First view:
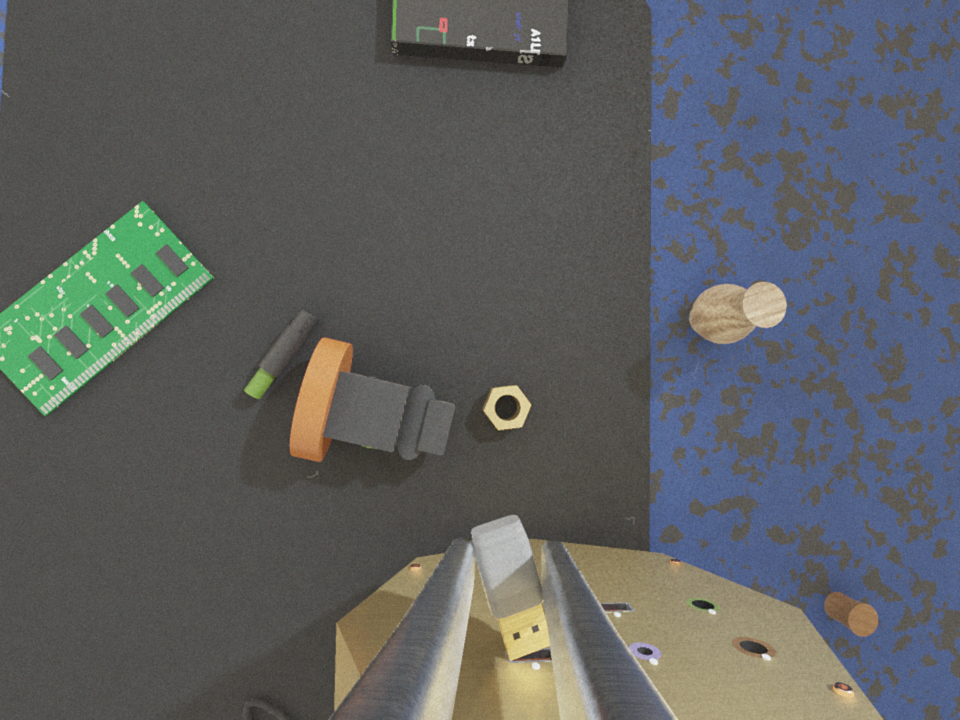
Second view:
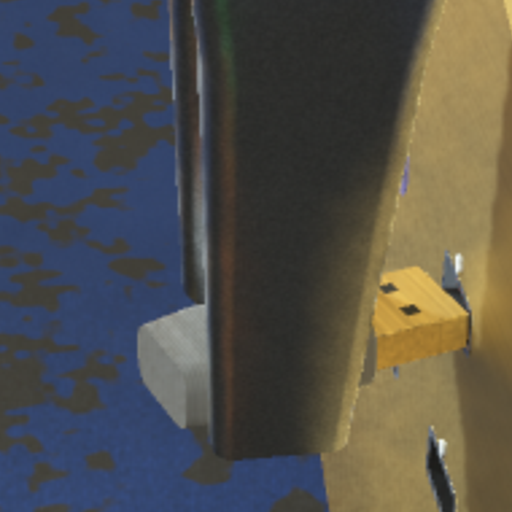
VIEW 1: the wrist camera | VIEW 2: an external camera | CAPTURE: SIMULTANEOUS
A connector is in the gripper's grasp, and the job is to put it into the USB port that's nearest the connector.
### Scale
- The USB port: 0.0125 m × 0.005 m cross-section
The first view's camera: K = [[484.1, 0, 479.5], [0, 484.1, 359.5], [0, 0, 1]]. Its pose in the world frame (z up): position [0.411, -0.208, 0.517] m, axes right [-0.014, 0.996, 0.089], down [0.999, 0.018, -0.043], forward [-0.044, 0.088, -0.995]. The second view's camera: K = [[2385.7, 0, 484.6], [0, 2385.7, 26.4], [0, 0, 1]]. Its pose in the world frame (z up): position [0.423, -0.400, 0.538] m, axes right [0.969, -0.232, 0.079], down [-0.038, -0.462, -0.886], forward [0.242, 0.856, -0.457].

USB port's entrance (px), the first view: (531, 655)
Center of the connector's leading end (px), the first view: (529, 648)
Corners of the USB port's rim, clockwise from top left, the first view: (507, 650), (552, 649), (556, 659), (510, 661)
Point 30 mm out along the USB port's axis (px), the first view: (532, 541)
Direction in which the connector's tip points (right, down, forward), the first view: [0.27, 0.96, -0.01]
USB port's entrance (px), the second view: (457, 302)
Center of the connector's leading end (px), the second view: (442, 305)
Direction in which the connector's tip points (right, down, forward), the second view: [0.86, -0.16, 0.48]
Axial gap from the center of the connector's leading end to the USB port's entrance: 1.8 mm
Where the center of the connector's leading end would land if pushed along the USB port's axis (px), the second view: (458, 304)
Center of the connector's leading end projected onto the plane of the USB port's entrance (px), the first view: (529, 655)

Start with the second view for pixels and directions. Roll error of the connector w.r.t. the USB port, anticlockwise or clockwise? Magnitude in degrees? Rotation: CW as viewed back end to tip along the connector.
4° anticlockwise

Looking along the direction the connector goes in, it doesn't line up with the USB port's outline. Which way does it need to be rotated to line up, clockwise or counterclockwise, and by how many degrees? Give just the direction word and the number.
clockwise 4

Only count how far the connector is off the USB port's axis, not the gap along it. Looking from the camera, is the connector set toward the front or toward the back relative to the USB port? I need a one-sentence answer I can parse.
It is set toward the front.

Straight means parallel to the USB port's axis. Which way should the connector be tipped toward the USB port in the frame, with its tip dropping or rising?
dropping

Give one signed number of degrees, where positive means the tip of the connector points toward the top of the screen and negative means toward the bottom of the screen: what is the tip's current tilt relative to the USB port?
9

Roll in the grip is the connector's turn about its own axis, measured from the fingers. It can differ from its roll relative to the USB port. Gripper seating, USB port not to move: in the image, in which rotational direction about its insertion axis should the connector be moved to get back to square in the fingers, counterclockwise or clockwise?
Clockwise

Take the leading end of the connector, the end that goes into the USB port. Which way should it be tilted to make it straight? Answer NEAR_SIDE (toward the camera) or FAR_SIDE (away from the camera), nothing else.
NEAR_SIDE

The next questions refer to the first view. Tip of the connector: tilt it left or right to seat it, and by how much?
Left by 16°

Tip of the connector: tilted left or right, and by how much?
Right by 16°
